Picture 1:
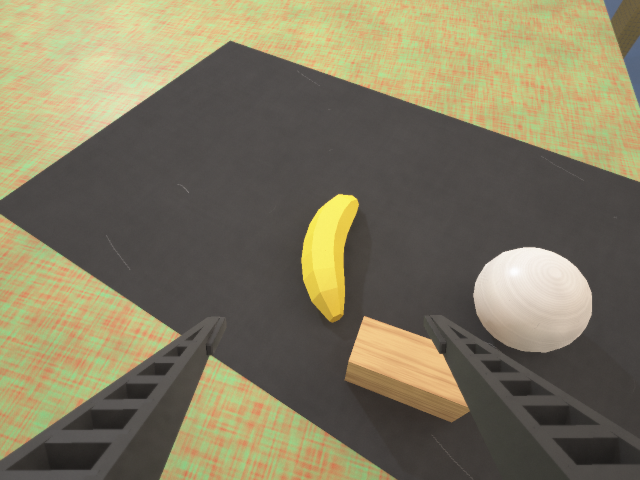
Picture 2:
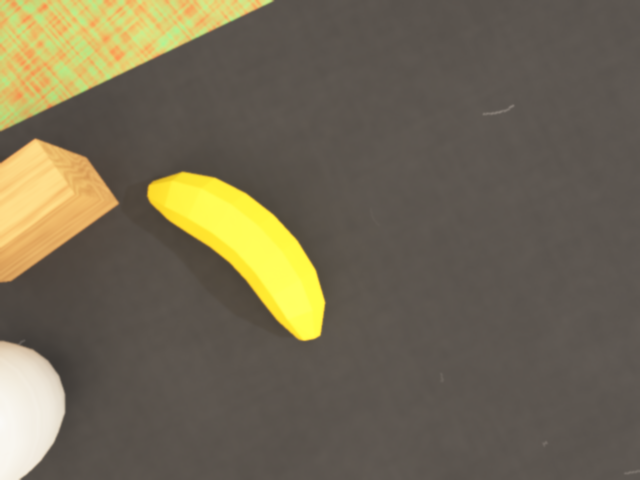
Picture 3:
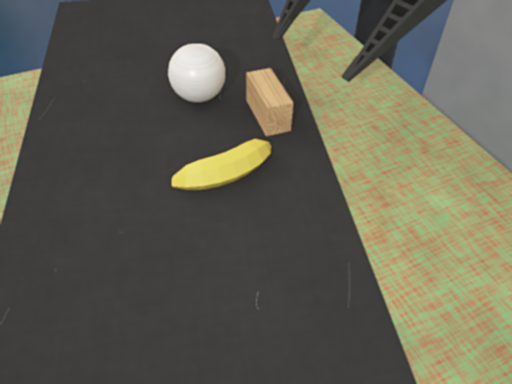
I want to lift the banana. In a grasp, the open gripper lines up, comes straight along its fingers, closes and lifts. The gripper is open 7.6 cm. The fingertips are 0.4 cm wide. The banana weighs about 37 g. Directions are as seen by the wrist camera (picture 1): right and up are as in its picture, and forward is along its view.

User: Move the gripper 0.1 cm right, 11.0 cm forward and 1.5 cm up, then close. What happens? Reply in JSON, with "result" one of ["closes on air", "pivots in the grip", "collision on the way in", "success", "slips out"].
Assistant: {"result": "success"}
